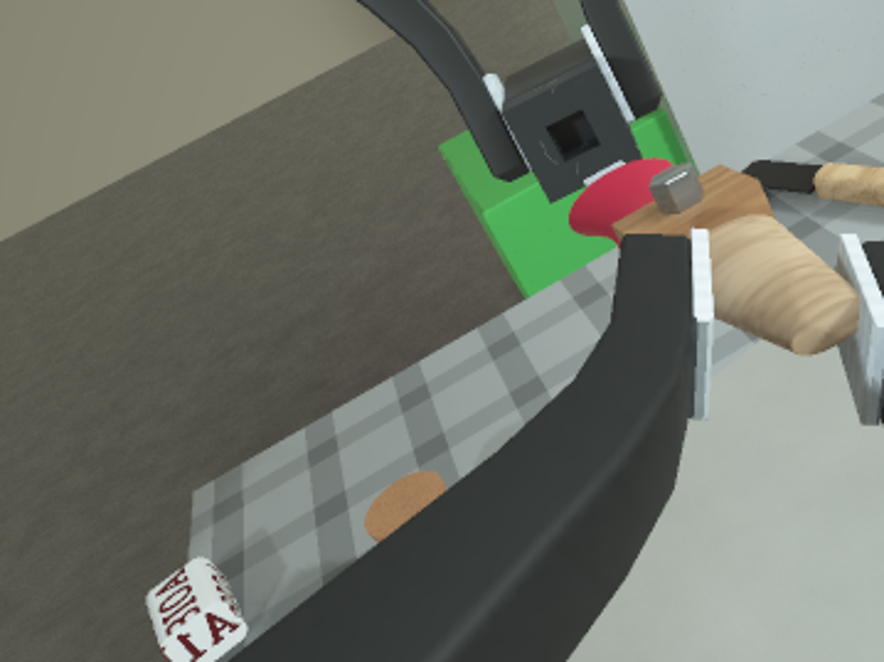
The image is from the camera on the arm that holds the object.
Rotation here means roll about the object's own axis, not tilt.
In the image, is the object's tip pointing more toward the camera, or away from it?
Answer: away
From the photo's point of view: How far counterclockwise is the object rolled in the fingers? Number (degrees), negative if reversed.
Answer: +27
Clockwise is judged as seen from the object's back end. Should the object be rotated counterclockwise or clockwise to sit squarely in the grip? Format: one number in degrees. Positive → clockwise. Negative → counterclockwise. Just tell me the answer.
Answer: +27
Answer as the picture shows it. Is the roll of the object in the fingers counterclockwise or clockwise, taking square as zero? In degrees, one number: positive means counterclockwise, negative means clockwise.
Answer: +27
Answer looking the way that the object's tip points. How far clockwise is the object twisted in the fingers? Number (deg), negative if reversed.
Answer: -27
